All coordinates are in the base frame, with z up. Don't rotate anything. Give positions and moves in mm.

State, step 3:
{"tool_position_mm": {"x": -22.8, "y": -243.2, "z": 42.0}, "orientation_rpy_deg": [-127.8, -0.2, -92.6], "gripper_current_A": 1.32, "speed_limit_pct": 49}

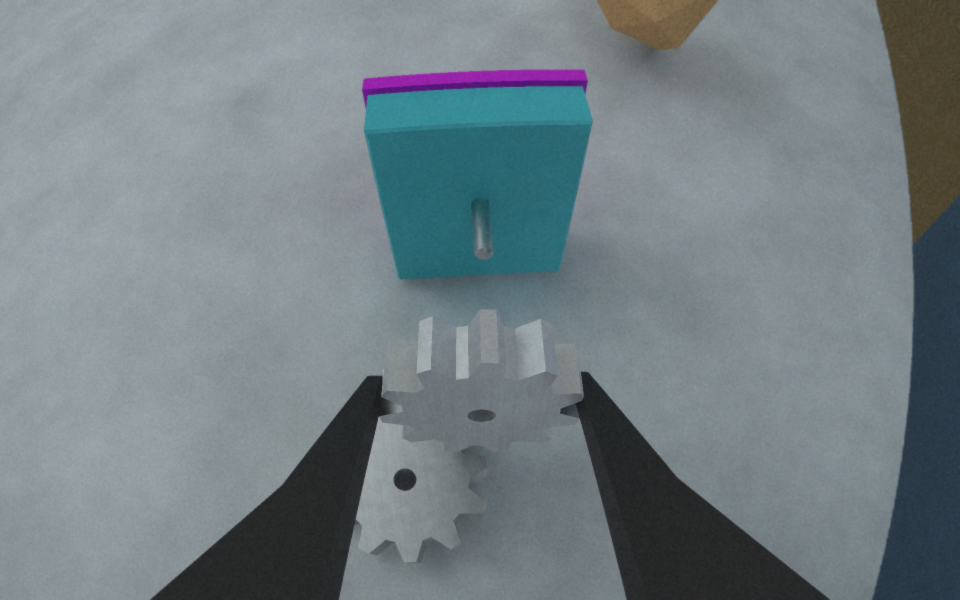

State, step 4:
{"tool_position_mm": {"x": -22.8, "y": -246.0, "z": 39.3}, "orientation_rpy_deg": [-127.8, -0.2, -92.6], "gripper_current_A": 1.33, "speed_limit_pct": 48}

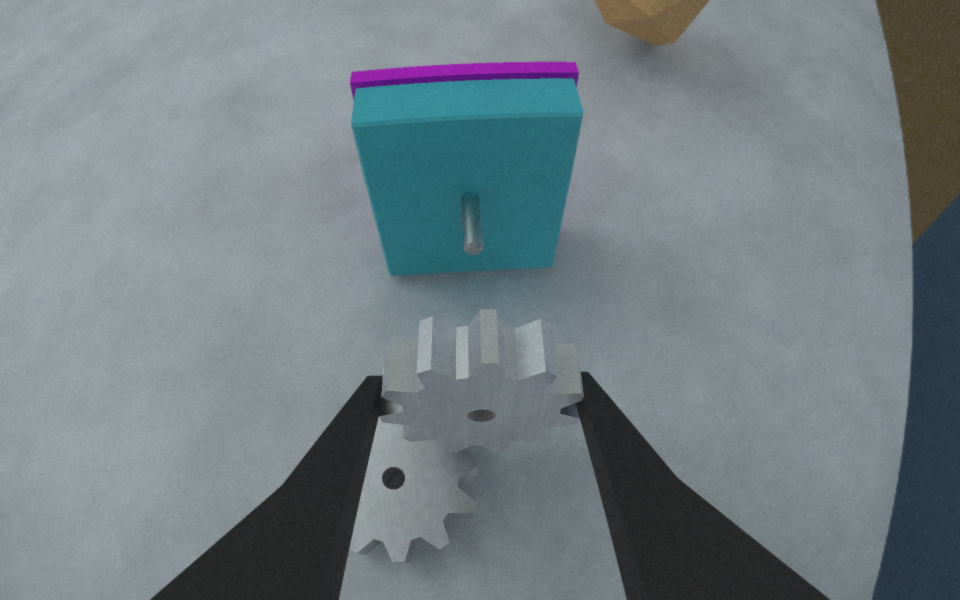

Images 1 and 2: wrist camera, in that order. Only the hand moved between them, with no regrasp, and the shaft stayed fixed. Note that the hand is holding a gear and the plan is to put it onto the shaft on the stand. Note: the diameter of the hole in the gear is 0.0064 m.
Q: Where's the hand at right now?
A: {"x": -22.8, "y": -246.0, "z": 39.3}
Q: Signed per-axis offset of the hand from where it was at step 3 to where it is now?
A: {"x": 0.0, "y": -2.8, "z": -2.7}
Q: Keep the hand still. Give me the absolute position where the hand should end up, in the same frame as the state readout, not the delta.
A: {"x": -22.8, "y": -246.0, "z": 39.3}
